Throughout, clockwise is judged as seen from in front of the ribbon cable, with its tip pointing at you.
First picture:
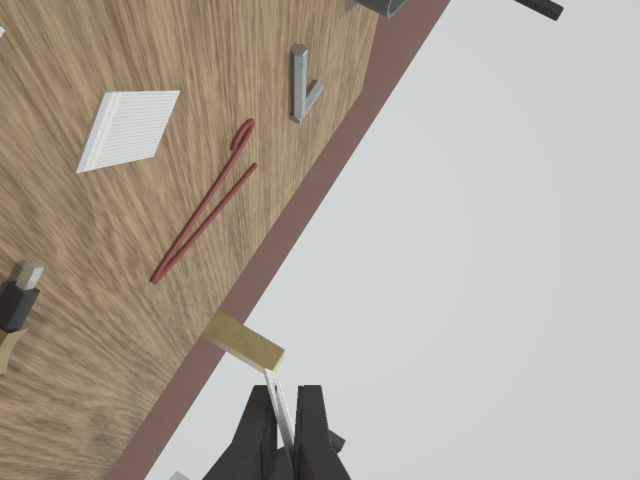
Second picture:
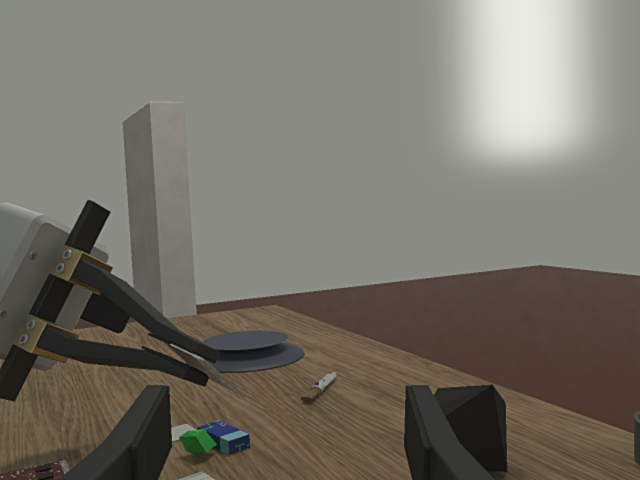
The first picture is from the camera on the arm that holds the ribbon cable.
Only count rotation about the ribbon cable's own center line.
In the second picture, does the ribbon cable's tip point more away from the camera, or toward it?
toward

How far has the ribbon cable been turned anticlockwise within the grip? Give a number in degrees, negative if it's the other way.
-17

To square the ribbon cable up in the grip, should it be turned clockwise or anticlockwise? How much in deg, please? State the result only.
anticlockwise, 17 deg
